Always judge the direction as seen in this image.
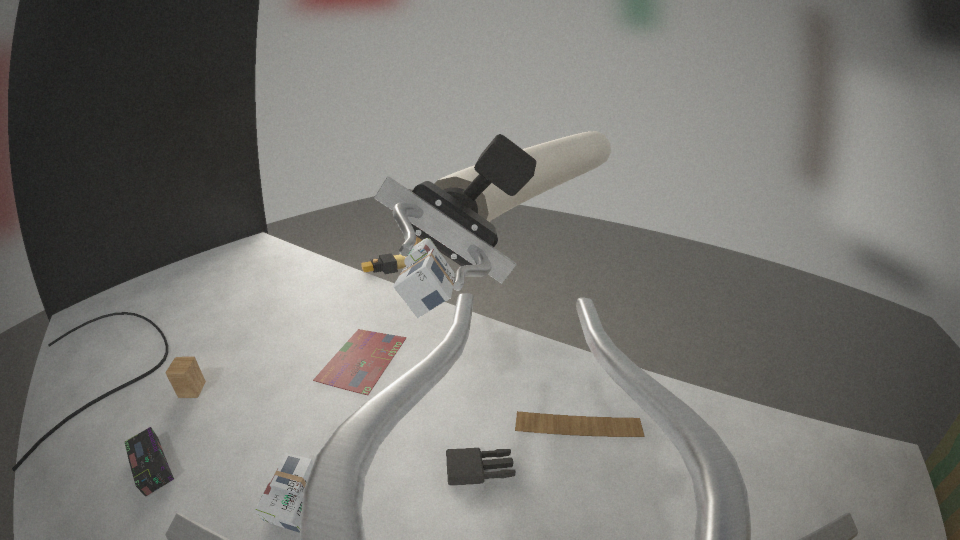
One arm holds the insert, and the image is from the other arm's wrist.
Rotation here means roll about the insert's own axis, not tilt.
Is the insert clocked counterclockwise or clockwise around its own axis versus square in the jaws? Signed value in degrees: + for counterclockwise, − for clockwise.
-21
